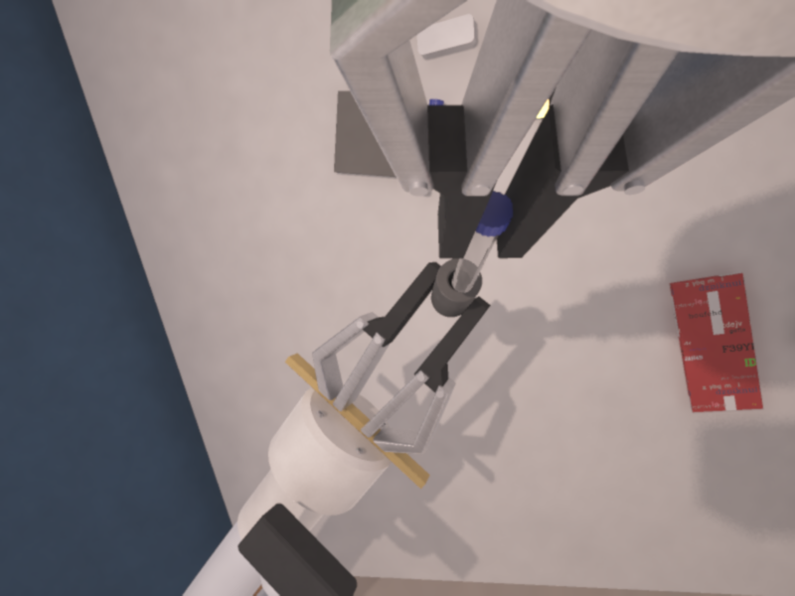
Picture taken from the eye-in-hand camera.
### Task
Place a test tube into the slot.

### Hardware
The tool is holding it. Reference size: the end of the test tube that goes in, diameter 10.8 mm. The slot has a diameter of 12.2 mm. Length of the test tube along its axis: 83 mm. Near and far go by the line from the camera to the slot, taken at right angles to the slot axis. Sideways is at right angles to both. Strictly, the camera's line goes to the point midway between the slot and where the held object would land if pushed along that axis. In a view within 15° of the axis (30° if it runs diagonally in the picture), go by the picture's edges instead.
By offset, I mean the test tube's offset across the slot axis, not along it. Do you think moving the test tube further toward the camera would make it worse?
Yes
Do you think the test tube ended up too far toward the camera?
Yes
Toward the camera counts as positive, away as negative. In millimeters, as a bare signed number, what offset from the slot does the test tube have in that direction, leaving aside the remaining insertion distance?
4.5
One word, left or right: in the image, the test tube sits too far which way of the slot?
right
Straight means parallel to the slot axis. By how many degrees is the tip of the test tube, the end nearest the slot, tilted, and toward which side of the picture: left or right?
2° to the right
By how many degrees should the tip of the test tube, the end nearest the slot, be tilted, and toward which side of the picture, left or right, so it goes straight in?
2° to the left
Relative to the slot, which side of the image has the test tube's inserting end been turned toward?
Right
